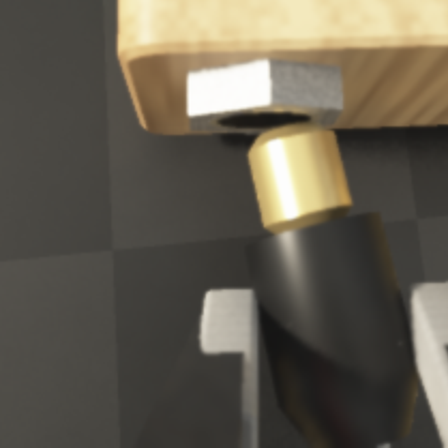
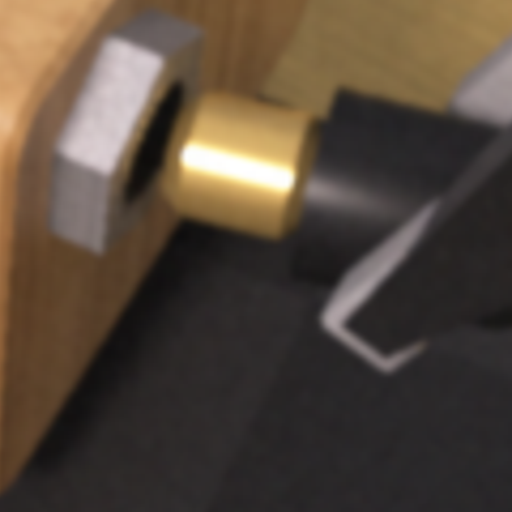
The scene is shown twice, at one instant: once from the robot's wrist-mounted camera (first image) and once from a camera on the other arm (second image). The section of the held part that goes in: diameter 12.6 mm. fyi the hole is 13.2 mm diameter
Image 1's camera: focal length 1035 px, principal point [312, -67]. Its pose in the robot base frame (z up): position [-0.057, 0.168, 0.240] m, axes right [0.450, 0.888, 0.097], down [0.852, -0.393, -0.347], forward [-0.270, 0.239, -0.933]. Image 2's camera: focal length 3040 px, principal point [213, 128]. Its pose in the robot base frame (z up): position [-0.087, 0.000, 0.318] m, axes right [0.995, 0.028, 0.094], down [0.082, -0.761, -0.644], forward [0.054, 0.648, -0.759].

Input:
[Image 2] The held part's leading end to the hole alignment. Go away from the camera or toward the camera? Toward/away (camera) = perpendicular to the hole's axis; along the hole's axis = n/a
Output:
toward
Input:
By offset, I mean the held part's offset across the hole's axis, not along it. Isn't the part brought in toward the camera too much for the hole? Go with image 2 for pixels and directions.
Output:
No
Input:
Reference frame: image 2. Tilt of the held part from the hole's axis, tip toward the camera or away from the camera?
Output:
toward
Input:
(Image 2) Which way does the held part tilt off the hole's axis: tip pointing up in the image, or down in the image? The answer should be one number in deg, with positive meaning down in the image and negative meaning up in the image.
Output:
+9
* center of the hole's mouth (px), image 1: [264, 120]
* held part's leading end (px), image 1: [288, 130]
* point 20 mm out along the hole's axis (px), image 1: [270, 272]
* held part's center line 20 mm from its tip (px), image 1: [322, 274]
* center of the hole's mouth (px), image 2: [153, 141]
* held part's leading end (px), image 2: [175, 146]
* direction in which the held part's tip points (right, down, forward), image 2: [-0.97, -0.24, 0.10]
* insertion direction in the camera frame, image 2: [-0.90, -0.38, 0.21]
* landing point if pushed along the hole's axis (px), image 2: [166, 143]
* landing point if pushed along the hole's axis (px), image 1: [287, 124]
